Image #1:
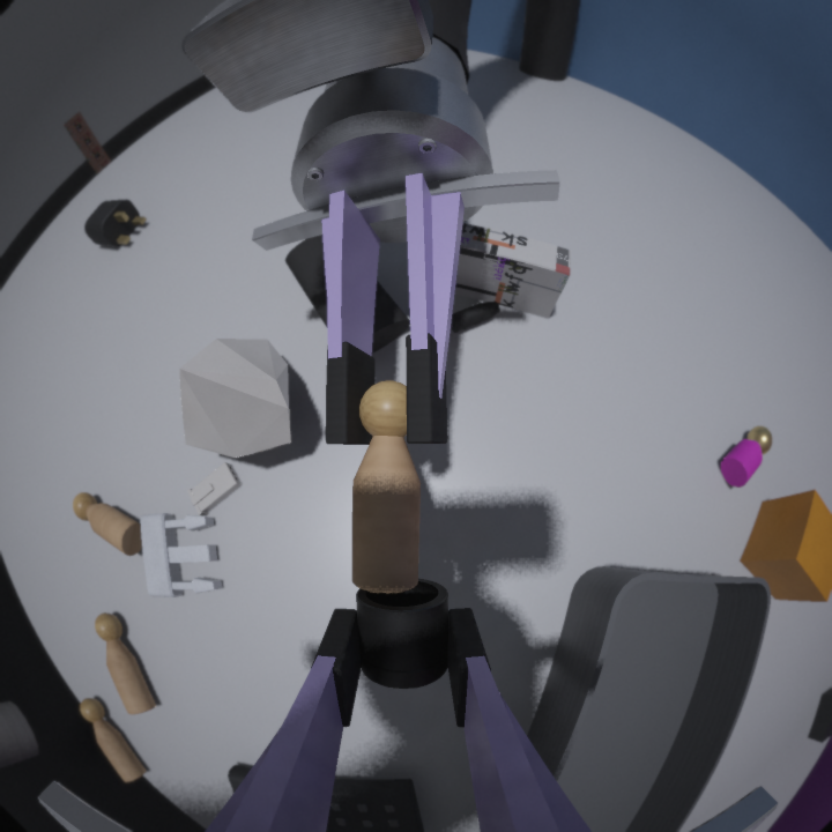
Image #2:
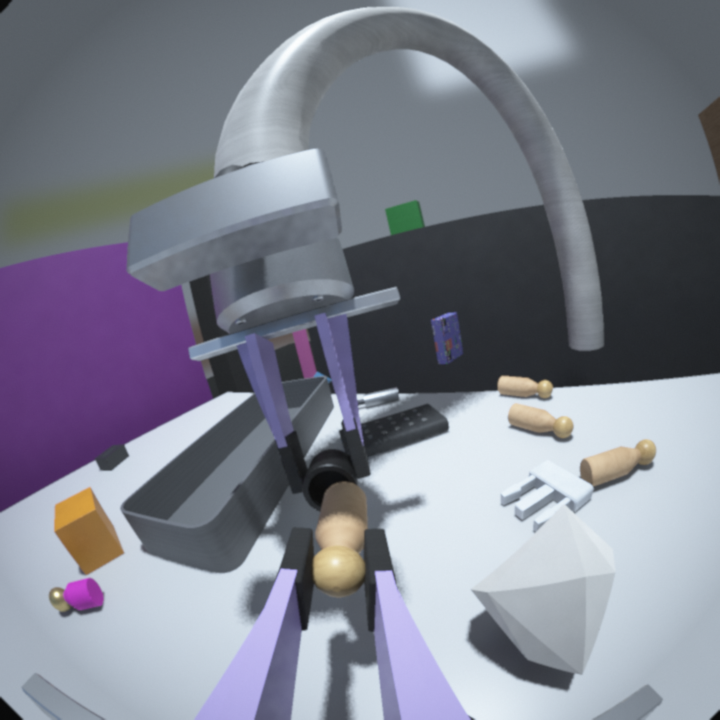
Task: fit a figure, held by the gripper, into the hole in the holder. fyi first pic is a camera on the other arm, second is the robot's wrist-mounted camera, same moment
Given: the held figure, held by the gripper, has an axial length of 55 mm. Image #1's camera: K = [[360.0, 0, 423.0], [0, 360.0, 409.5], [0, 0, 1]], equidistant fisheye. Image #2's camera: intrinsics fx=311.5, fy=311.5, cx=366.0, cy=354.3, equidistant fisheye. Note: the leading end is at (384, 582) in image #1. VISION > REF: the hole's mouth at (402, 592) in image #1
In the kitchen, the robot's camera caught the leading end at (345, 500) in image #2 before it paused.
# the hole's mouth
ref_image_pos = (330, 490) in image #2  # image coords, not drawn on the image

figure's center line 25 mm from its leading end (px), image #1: (386, 493)
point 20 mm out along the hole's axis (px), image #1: (400, 518)
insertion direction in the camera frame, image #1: [0.01, 0.99, -0.12]
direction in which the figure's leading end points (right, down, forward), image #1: [-0.03, 0.99, -0.13]
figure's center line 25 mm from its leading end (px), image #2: (342, 531)
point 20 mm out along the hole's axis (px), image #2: (327, 512)
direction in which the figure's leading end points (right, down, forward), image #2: [-0.02, -0.02, 1.00]
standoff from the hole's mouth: 0.05 cm
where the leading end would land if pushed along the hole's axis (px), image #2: (345, 499)
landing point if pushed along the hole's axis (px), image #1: (384, 584)
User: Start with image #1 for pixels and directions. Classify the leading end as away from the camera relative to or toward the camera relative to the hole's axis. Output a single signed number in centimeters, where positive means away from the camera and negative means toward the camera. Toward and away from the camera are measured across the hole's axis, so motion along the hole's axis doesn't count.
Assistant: 0.62
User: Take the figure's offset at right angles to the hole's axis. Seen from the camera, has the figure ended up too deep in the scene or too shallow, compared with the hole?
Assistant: Too deep
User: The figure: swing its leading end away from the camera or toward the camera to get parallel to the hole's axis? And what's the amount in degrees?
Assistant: away, 1°
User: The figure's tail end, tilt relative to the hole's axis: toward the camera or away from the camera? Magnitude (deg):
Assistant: away, 1°
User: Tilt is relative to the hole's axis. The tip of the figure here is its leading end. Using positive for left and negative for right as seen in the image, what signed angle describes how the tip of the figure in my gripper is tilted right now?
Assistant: 2°
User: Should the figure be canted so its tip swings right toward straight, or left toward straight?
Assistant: Right
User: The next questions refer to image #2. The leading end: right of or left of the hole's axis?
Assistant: right
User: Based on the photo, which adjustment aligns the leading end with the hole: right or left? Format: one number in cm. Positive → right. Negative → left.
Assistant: -0.66
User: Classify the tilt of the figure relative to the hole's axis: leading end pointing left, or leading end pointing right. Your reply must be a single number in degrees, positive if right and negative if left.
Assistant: 2
